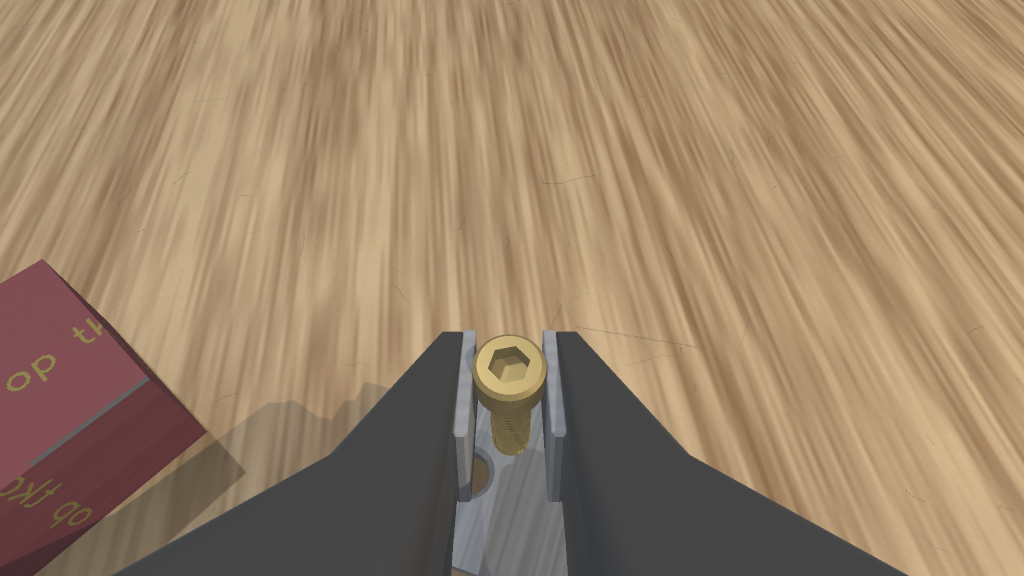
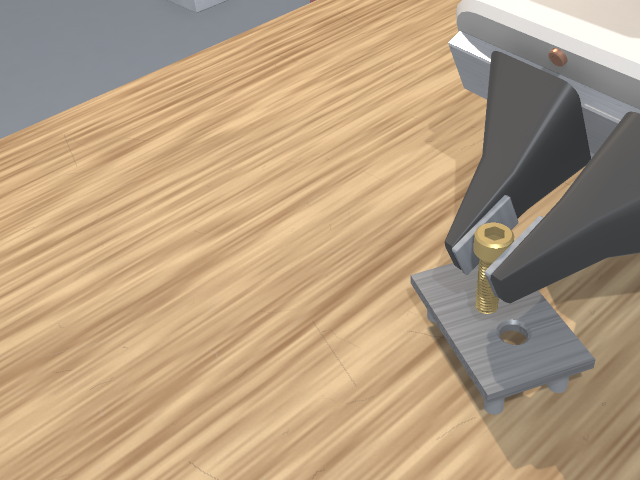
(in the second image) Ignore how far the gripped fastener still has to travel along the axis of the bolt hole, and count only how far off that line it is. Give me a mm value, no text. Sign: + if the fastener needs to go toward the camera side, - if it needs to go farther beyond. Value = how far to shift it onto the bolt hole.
2
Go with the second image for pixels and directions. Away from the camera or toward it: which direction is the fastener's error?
Away from the camera.
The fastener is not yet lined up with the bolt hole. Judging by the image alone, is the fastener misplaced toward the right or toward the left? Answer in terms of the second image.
Toward the left
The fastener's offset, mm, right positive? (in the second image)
-8 mm
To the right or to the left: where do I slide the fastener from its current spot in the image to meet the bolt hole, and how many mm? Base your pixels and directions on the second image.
To the right, 8 mm
